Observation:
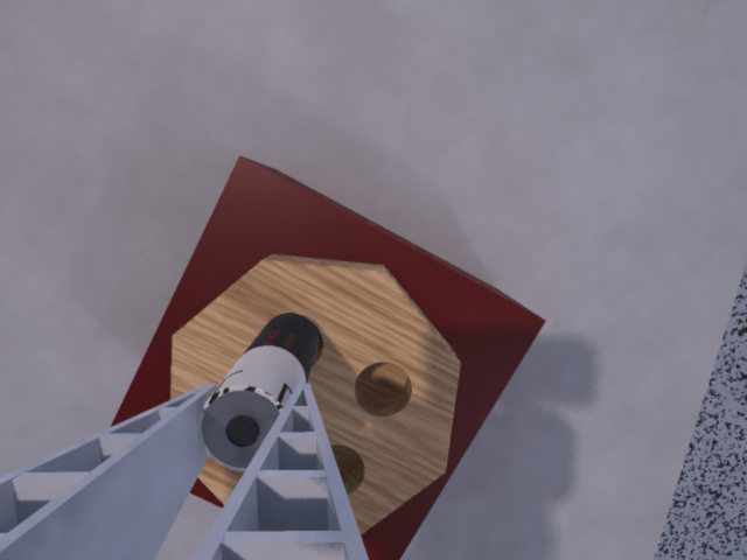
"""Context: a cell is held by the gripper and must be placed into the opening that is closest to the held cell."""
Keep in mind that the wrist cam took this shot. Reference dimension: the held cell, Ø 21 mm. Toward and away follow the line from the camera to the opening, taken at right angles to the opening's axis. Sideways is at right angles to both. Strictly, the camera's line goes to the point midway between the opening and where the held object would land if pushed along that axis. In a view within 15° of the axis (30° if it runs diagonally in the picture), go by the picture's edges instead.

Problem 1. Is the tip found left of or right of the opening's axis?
Left
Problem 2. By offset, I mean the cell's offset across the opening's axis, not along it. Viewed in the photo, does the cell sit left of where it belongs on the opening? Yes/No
Yes
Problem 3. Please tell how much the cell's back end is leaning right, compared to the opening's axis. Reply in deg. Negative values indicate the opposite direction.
1
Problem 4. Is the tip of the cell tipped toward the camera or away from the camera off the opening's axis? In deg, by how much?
Toward, 1 degree
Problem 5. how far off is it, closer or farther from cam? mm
closer, 3 mm
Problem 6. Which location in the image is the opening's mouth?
[293, 344]
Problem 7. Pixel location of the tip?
[290, 340]
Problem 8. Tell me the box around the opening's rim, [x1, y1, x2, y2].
[264, 315, 323, 372]
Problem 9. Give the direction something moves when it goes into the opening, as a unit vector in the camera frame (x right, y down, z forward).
[0.00, -0.17, 0.99]
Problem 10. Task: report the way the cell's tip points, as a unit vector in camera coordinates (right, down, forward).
[-0.01, -0.18, 0.98]
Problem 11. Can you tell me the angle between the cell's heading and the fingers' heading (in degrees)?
2 degrees
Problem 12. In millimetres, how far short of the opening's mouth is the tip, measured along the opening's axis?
6 mm
